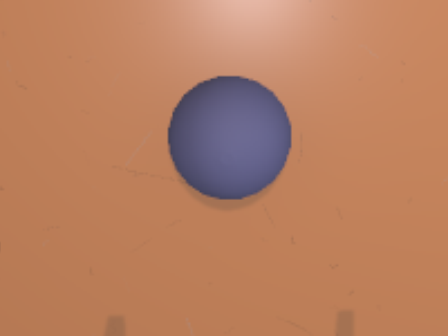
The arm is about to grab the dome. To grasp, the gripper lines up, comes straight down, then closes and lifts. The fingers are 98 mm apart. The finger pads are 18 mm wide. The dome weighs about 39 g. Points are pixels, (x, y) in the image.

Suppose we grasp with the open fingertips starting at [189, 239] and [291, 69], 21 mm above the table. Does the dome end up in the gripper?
No
